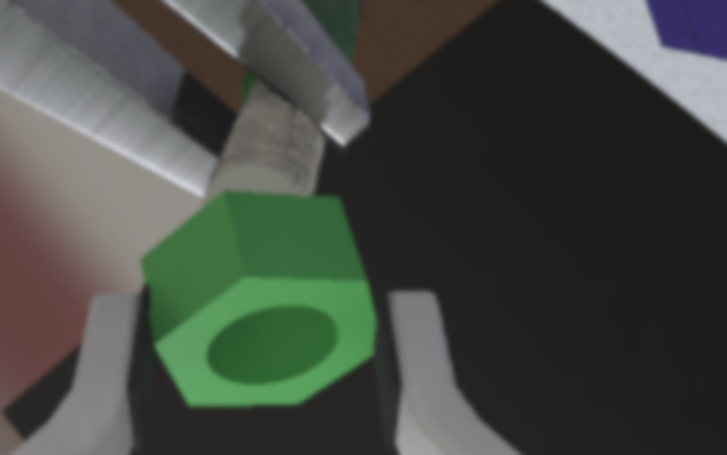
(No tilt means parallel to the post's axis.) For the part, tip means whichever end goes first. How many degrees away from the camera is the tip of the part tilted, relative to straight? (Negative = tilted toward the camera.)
-19.3°

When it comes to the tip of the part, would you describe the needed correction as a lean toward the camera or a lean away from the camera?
Away

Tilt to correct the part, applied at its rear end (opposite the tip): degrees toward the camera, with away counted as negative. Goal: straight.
19.3°

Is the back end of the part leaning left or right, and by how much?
Right, 24.4°

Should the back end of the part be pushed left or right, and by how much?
Left, 24.4°

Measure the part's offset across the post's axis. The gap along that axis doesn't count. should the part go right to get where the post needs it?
no

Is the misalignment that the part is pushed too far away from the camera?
No
